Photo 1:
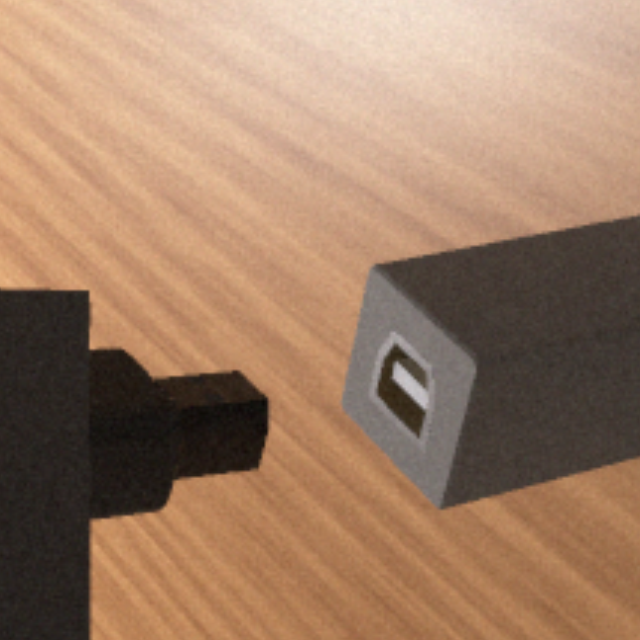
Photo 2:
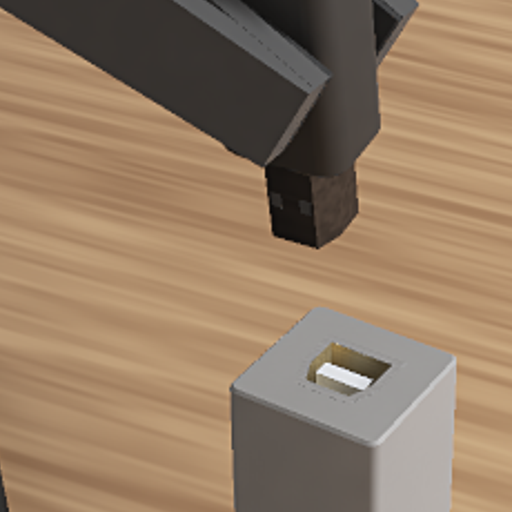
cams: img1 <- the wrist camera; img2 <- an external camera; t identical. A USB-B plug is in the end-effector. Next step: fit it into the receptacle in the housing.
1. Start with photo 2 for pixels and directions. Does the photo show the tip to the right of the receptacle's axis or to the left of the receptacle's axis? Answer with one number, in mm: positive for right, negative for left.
-3.7
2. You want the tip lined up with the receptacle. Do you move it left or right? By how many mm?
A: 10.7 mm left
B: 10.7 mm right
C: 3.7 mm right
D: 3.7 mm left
C
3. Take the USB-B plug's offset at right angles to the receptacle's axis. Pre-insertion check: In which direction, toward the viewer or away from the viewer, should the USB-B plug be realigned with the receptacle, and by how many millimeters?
Away from the viewer, 1.2 mm
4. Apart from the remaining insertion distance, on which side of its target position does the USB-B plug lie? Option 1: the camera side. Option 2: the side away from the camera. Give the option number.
1
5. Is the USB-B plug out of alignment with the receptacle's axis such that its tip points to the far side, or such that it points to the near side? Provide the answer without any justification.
far side
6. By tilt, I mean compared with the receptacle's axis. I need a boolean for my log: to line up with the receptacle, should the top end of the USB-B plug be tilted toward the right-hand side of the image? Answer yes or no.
yes
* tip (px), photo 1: (247, 416)
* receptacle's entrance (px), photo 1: (404, 386)
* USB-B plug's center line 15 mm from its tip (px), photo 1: (114, 430)
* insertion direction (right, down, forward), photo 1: [0.89, -0.18, 0.43]
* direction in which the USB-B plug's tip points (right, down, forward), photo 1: [0.86, -0.07, 0.50]
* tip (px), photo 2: (311, 224)
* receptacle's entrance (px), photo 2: (344, 370)
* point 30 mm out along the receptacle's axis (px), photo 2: (345, 149)
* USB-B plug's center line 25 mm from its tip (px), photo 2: (291, 34)
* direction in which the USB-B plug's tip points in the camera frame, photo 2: [0.03, 0.77, 0.64]
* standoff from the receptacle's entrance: 21.2 mm
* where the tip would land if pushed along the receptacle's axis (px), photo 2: (312, 377)
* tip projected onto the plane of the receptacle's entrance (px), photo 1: (423, 377)
